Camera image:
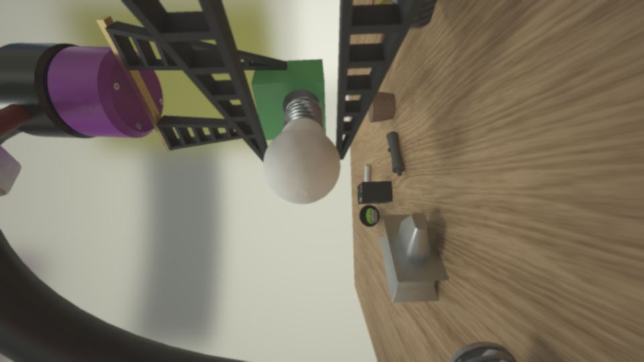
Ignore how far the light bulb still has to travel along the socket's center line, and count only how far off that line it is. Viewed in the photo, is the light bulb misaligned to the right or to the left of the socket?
Right
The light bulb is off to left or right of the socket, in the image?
Right
